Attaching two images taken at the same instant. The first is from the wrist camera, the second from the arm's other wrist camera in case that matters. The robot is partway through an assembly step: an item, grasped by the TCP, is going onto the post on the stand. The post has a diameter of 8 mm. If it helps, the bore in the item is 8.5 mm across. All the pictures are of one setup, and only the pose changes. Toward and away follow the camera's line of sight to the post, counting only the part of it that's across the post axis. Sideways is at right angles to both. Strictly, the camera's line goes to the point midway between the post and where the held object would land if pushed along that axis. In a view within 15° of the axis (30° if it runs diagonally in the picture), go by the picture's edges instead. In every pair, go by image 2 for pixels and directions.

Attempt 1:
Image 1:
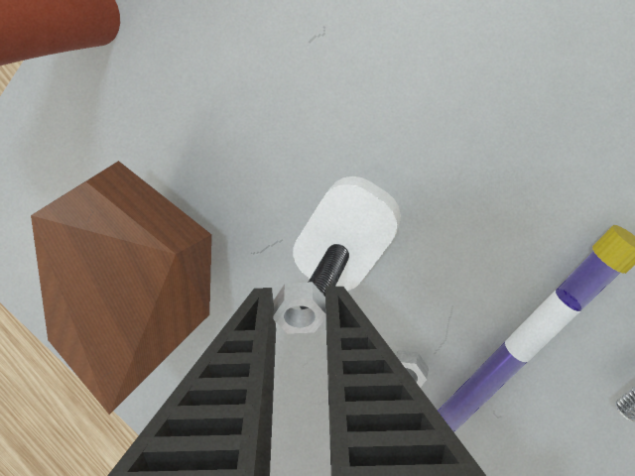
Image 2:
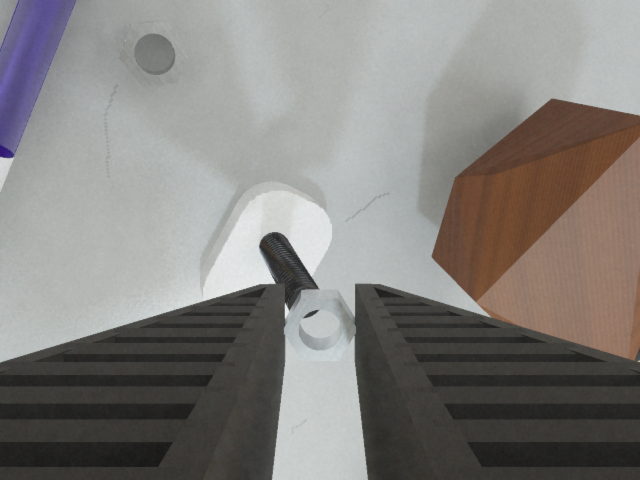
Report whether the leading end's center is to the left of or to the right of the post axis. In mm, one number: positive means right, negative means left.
+0.9
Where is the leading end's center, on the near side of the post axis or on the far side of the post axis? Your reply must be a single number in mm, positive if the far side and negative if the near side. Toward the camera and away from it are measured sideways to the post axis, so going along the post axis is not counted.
+3.6
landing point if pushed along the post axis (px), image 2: [316, 313]
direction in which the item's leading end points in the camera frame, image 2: [0.00, -0.20, 0.98]

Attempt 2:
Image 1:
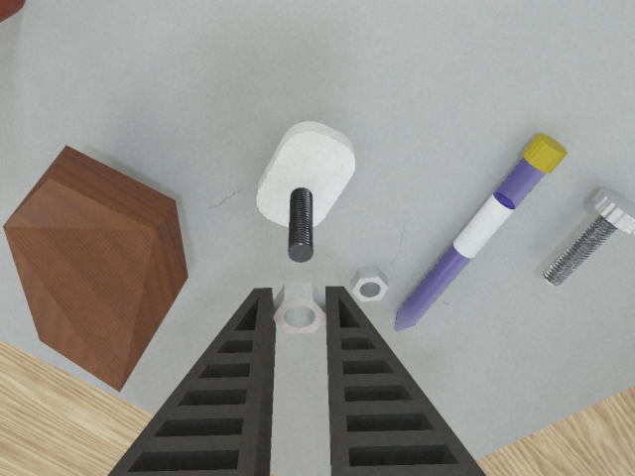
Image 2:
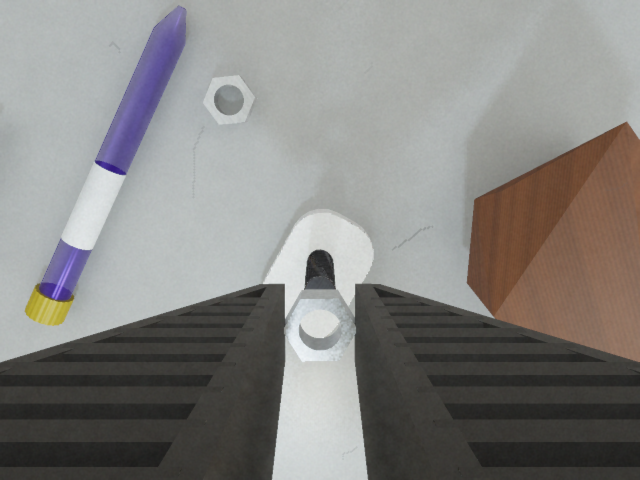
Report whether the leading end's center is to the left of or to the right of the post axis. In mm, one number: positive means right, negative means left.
0.0
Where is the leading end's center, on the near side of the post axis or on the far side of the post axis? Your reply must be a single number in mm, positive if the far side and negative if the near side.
0.0
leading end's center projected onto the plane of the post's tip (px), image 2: [320, 291]
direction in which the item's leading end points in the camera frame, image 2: [0.00, -0.20, 0.98]

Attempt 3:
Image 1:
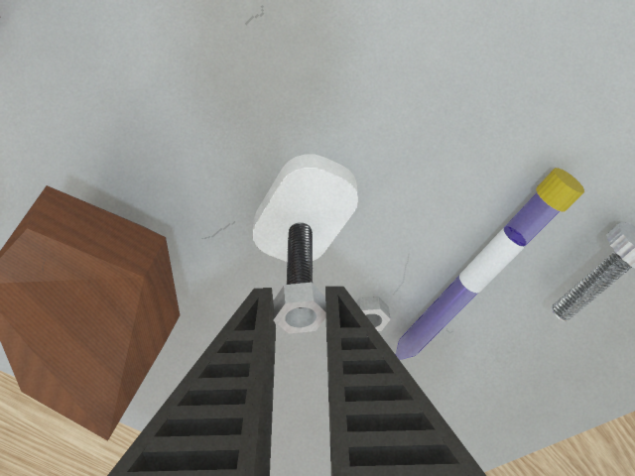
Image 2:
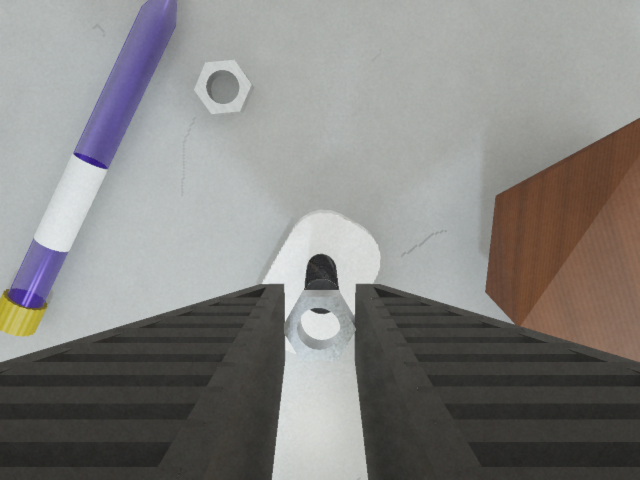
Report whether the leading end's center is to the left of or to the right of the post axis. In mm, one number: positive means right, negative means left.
-0.1
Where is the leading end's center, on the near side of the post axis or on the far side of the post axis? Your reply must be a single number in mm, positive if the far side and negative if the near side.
+4.2
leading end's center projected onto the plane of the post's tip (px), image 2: [321, 316]
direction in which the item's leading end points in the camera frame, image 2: [0.08, -0.12, 0.99]

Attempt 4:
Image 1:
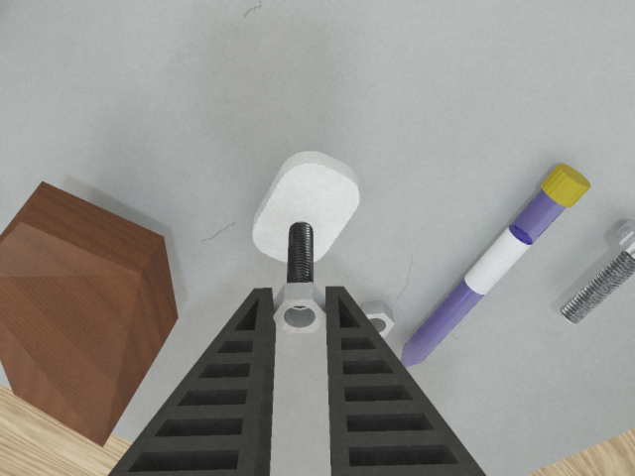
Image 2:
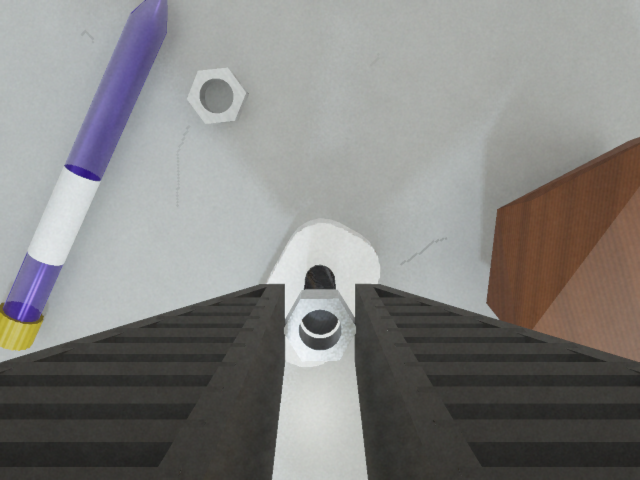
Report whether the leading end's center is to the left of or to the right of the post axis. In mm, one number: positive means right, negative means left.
0.0
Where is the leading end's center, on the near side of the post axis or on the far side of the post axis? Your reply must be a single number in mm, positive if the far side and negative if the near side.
+0.2
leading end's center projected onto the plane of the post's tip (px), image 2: [320, 318]
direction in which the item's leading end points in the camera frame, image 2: [0.00, -0.20, 0.98]

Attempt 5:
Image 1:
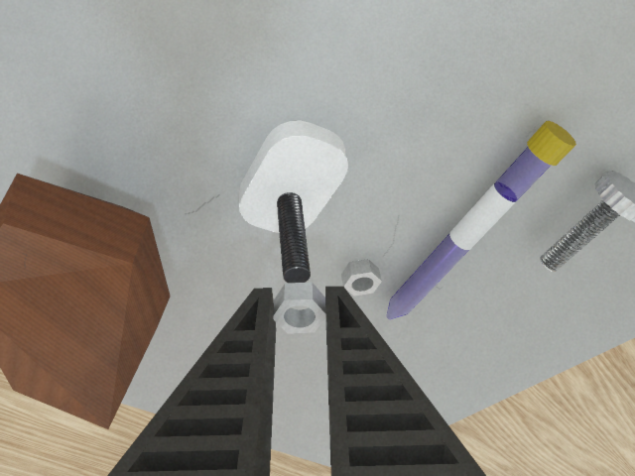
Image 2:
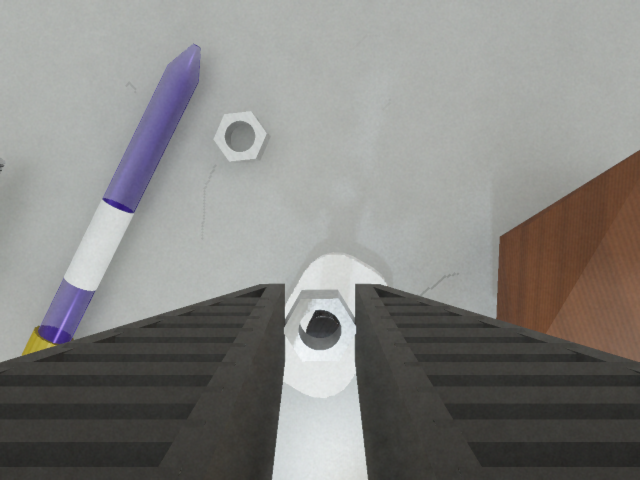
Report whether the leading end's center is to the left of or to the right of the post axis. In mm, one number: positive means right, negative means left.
-0.3
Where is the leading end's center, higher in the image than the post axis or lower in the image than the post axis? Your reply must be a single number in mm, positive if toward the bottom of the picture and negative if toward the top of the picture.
-4.2
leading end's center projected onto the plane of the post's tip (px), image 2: [321, 314]
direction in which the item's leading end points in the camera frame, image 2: [0.00, -0.20, 0.98]
